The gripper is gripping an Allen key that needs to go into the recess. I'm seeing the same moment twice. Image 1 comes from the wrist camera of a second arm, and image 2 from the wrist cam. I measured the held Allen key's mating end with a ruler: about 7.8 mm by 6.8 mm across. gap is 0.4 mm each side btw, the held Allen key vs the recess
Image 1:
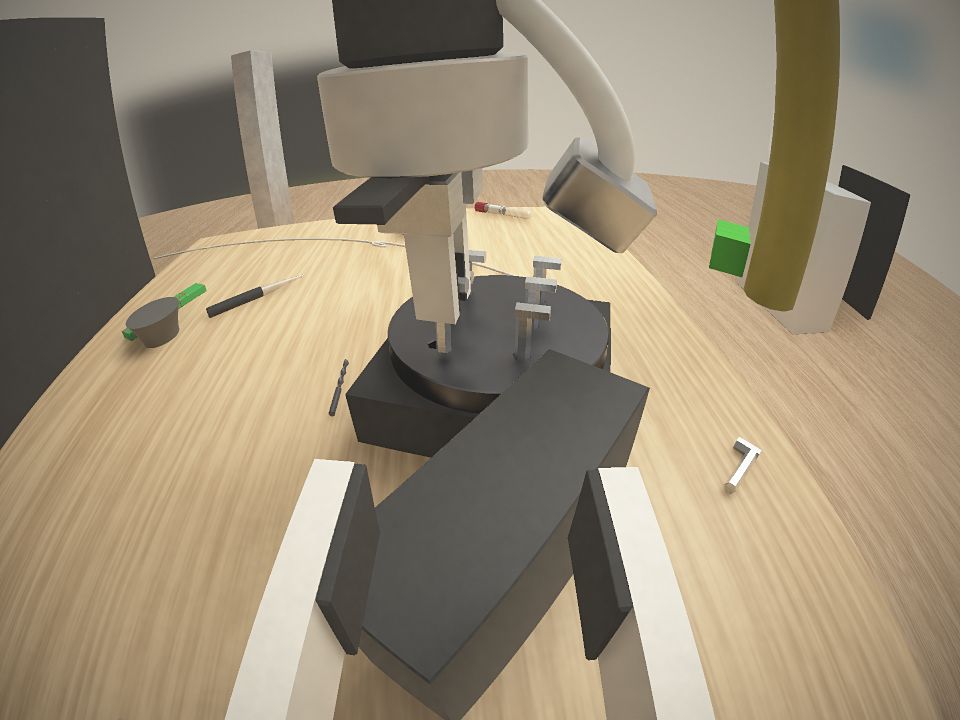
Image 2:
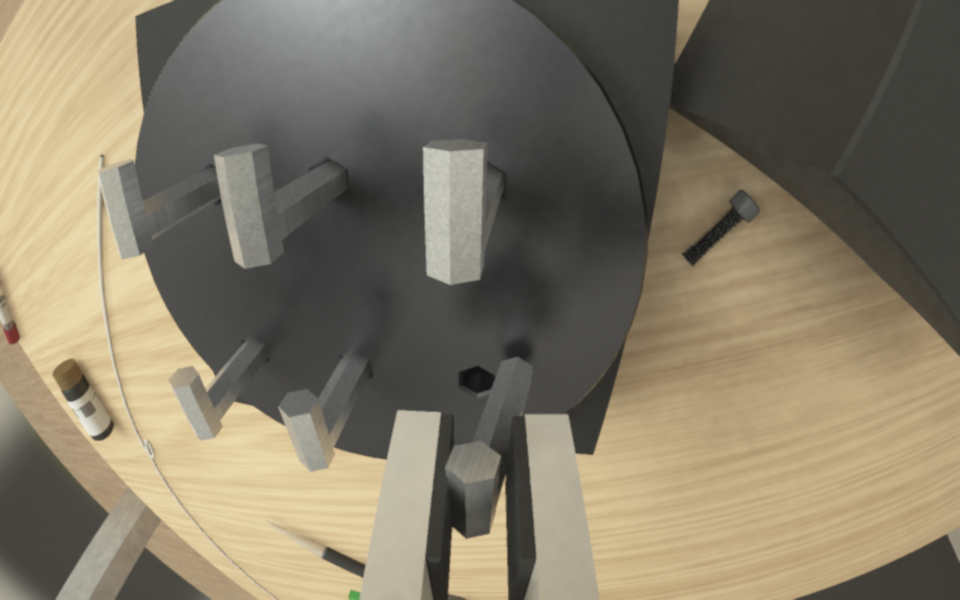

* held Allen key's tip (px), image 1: (443, 350)
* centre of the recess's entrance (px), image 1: (436, 344)
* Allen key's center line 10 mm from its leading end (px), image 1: (443, 332)
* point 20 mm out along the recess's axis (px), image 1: (433, 311)
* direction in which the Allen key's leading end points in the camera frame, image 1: [0.00, 0.88, 0.47]
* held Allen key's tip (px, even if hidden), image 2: (517, 369)
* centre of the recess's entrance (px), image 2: (477, 382)
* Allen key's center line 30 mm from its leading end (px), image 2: (481, 482)
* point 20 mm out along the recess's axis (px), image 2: (463, 447)
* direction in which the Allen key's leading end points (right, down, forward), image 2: [0.26, -0.50, 0.83]
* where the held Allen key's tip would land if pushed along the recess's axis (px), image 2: (517, 360)
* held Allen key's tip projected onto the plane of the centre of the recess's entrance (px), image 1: (444, 355)
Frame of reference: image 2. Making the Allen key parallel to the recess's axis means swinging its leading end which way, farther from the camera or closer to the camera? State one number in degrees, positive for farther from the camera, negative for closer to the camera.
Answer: +1
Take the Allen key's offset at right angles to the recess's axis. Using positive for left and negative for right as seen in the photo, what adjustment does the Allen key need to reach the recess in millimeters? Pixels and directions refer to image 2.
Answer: +8 mm
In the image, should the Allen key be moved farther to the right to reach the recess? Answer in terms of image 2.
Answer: No
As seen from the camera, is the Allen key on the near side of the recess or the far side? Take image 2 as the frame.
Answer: near
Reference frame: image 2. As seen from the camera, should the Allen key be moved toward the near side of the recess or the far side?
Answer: far
